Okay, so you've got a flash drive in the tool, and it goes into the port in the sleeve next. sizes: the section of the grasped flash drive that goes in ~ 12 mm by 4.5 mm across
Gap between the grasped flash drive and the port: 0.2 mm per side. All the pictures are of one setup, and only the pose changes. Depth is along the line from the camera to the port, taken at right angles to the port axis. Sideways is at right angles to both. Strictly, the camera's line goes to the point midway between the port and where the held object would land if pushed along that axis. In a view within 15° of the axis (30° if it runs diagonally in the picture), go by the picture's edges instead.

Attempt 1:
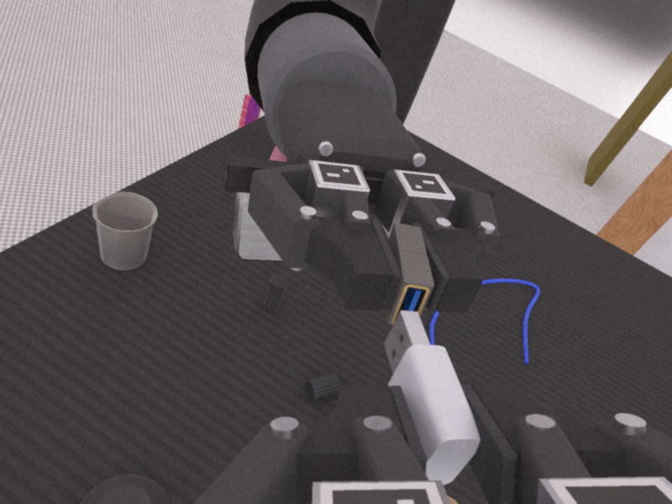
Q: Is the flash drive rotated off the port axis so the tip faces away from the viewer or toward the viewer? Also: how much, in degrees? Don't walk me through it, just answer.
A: 7° toward
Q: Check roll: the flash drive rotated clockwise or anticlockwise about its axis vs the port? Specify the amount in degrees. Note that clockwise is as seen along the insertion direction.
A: 3° clockwise
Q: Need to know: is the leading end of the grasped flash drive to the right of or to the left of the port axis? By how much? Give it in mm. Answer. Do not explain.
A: 3 mm left
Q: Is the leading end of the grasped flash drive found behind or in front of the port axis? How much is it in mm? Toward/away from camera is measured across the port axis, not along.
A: 4 mm in front
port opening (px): (410, 306)
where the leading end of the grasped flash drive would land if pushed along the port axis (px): (395, 296)
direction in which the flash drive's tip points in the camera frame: [-0.16, -0.64, 0.75]

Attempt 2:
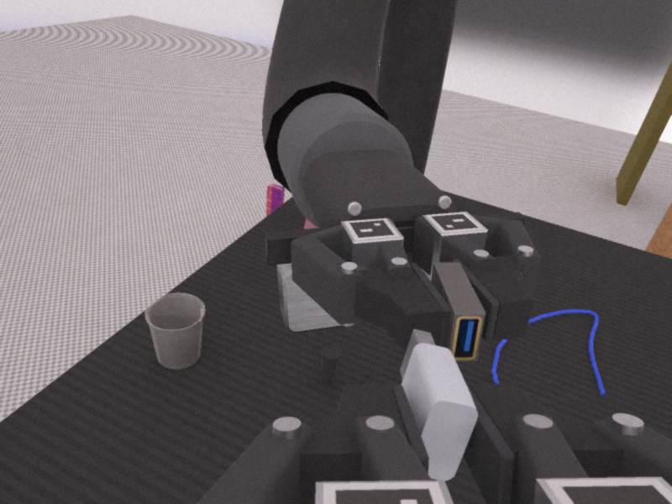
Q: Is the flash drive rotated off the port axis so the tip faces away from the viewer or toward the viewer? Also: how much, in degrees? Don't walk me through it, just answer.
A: 9° away
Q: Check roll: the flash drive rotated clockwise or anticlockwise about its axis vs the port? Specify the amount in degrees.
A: 13° clockwise
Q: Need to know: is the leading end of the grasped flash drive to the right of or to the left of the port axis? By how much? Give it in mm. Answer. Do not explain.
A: 13 mm left
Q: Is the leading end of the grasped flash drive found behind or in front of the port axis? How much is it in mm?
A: 6 mm in front
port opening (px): (466, 338)
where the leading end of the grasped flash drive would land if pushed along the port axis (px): (411, 335)
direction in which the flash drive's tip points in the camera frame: [-0.01, -0.31, 0.95]

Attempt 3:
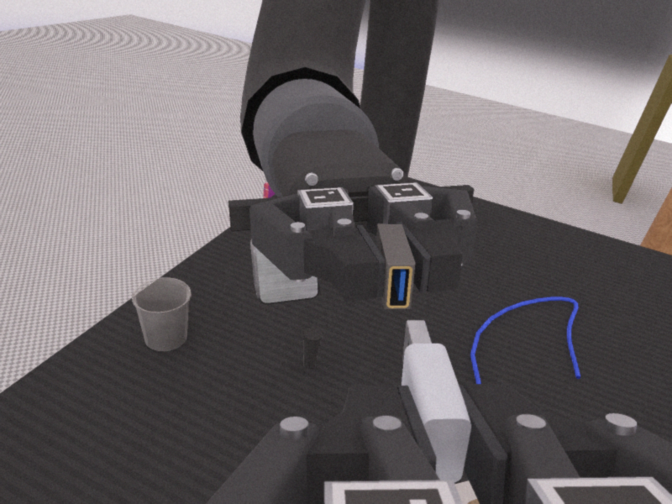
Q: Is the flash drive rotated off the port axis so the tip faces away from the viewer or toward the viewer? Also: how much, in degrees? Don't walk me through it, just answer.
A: 0°
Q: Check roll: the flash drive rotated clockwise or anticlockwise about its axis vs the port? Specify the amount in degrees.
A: 0°
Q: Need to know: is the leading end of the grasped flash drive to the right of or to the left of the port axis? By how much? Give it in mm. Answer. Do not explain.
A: 0 mm
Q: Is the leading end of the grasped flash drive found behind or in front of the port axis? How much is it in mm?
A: 0 mm
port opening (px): (399, 287)
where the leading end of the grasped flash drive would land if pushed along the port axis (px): (399, 287)
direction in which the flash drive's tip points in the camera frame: [-0.03, -0.46, 0.89]

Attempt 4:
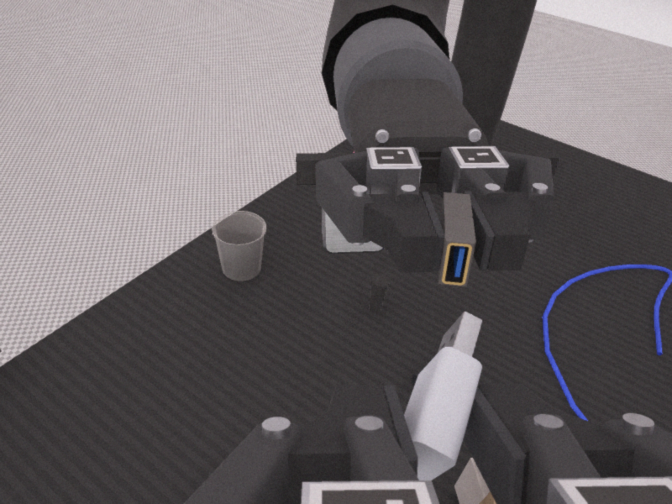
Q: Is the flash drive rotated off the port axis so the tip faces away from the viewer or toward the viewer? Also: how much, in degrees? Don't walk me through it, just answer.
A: 8° toward
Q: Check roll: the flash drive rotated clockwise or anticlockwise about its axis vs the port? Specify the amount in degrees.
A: 18° clockwise
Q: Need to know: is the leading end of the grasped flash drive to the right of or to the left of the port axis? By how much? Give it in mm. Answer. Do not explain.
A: 0 mm
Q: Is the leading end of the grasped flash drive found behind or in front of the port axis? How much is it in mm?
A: 1 mm in front
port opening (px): (456, 264)
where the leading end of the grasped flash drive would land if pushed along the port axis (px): (457, 260)
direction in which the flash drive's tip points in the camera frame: [0.39, -0.67, 0.63]

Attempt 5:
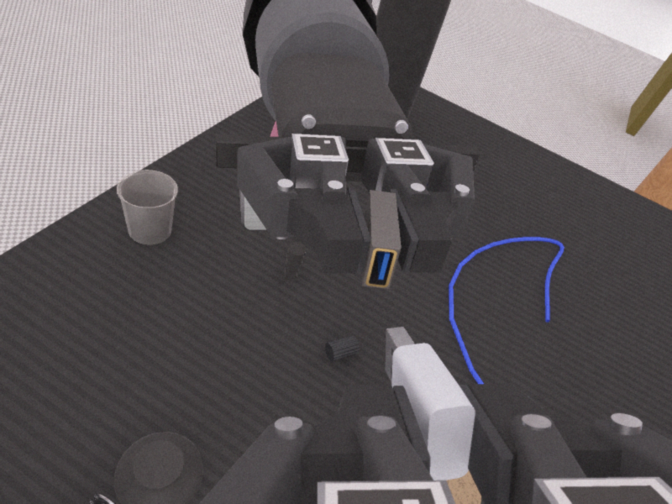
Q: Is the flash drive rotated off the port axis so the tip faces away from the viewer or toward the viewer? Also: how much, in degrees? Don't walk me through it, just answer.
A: 17° away
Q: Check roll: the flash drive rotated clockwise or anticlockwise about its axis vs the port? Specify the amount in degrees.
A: 7° anticlockwise
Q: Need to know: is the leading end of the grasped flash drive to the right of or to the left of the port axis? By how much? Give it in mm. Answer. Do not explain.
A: 2 mm right
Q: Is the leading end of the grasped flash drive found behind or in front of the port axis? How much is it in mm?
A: 4 mm behind
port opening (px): (380, 268)
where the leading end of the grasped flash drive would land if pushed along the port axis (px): (389, 279)
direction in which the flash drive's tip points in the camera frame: [-0.20, -0.36, 0.91]

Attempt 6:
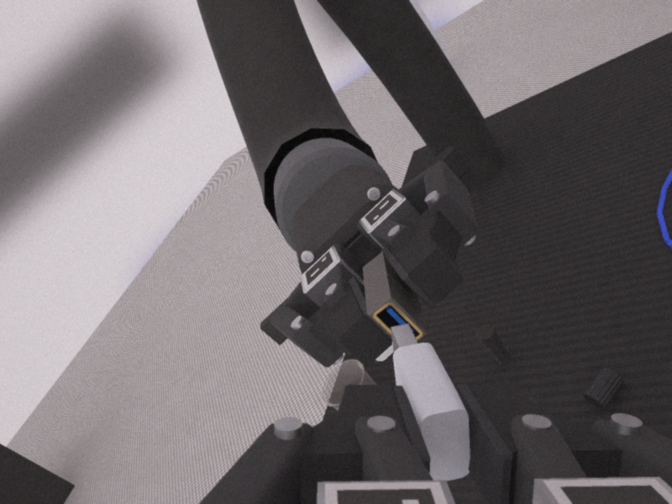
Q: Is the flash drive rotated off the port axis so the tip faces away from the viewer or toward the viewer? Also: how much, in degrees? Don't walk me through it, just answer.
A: 1° away
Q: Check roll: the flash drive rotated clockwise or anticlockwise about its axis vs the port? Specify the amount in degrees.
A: 35° clockwise
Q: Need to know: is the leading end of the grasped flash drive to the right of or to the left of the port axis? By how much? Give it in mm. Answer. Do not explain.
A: 0 mm
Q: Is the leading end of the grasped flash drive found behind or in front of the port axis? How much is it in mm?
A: 0 mm
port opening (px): (398, 324)
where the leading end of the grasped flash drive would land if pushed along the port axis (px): (397, 324)
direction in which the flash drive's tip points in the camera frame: [-0.13, -0.40, 0.91]

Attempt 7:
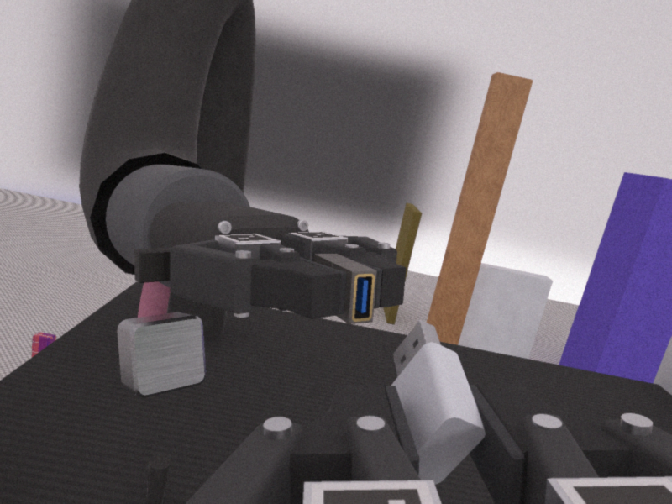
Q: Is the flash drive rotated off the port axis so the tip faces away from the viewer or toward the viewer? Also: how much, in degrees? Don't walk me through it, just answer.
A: 12° away
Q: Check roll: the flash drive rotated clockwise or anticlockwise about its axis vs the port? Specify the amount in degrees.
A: 22° clockwise
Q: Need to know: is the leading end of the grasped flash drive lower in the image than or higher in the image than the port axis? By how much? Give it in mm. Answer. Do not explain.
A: 3 mm lower
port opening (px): (363, 297)
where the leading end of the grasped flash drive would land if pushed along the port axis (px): (362, 310)
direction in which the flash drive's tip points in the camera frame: [-0.03, -0.46, 0.89]

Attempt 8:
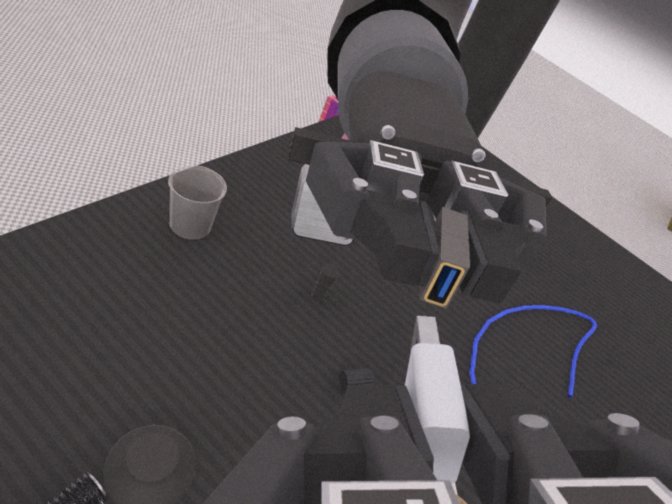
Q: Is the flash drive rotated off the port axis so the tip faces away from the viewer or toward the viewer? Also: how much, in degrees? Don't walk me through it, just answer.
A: 2° away
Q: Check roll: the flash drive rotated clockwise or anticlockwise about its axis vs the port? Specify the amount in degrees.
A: 13° anticlockwise
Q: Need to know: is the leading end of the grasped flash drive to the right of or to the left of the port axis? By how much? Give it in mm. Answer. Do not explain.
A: 5 mm left
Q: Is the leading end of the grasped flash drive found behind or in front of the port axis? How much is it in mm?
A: 2 mm behind
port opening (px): (443, 284)
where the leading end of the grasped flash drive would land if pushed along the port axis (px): (425, 289)
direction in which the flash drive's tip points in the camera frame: [0.05, -0.54, 0.84]
